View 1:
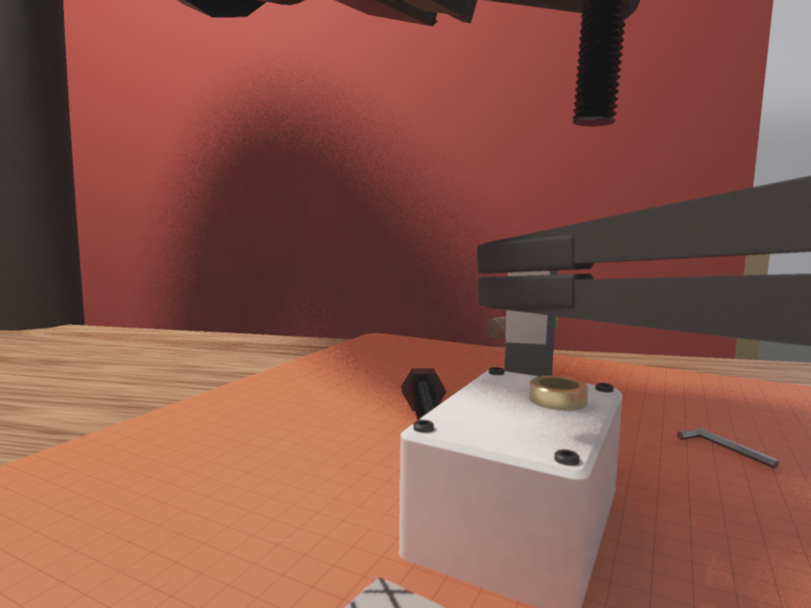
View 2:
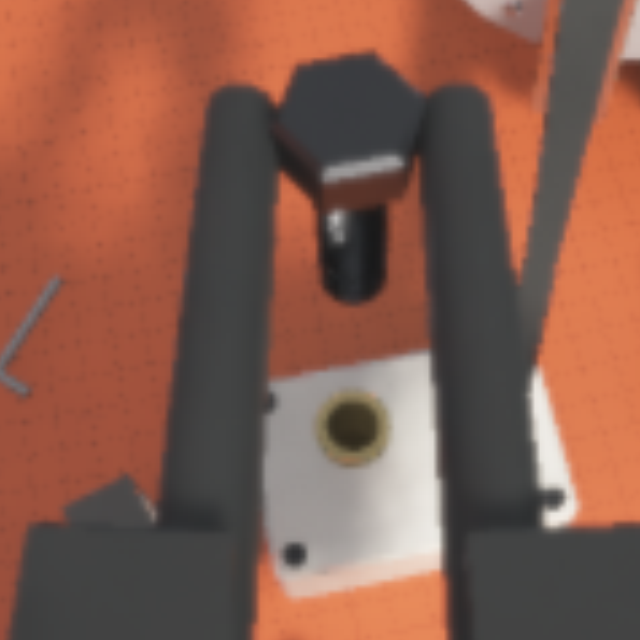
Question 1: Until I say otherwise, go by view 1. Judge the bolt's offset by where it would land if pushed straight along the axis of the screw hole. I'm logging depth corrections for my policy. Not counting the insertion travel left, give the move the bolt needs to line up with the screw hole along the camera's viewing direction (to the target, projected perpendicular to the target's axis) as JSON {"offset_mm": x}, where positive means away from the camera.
{"offset_mm": 2.2}

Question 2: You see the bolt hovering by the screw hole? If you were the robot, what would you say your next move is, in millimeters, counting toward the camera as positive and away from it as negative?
-2.2 mm

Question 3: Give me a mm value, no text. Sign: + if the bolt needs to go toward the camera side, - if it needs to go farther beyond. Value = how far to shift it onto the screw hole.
-2.2

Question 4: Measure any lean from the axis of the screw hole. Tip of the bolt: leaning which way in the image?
Left

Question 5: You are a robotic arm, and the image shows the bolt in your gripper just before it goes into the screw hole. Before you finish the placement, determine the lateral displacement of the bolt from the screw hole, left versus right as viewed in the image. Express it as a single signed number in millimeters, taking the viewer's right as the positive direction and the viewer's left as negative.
+5.3 mm

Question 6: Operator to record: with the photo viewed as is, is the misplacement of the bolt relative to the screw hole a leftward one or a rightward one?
Rightward
